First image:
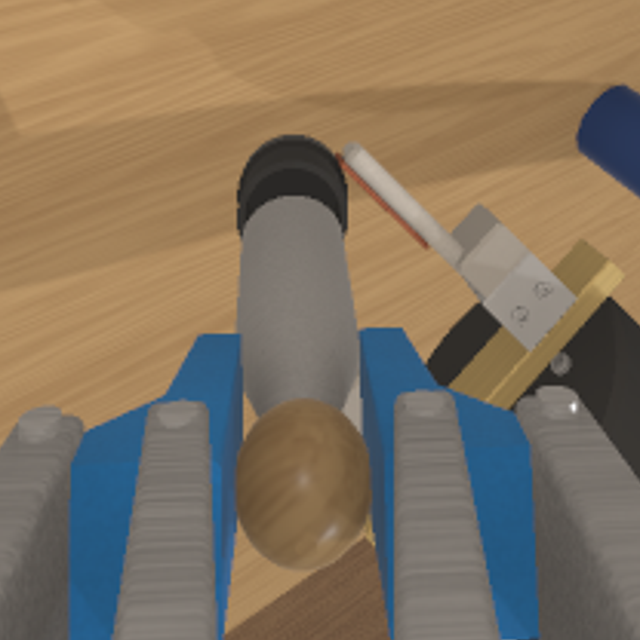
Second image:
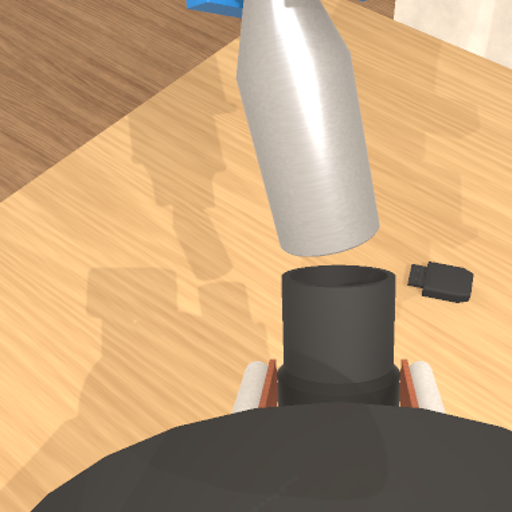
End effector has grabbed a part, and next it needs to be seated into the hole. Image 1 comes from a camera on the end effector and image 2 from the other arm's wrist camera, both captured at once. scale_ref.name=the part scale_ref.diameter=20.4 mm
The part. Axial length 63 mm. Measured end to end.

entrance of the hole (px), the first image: [292, 217]
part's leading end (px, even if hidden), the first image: [292, 240]
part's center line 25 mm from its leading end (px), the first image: [296, 326]
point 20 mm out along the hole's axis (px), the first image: [292, 244]
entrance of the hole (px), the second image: [338, 275]
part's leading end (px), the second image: [330, 235]
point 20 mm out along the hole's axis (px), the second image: [338, 176]
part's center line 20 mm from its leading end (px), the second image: [308, 135]
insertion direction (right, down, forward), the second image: [0.00, 0.96, 0.28]
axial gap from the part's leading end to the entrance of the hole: 8 mm
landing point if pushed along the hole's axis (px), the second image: [330, 276]
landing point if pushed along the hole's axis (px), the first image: [292, 229]
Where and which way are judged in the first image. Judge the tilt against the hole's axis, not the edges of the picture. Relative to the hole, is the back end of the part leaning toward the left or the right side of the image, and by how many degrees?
Toward the right side, 2 degrees
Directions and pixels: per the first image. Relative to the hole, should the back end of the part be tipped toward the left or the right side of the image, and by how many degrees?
Toward the left side, 2 degrees
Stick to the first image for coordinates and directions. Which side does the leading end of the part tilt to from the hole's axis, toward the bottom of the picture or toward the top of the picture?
up
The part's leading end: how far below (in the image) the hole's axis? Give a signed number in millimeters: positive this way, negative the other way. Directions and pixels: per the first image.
+2
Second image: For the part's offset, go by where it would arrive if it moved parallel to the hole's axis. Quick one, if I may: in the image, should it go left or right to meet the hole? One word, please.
right
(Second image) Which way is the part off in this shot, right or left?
It's off to the left.
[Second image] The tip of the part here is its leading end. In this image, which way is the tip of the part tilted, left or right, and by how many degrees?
Right, 11 degrees
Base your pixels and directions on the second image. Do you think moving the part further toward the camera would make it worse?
Yes
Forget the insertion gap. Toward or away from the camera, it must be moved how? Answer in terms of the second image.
Away from the camera
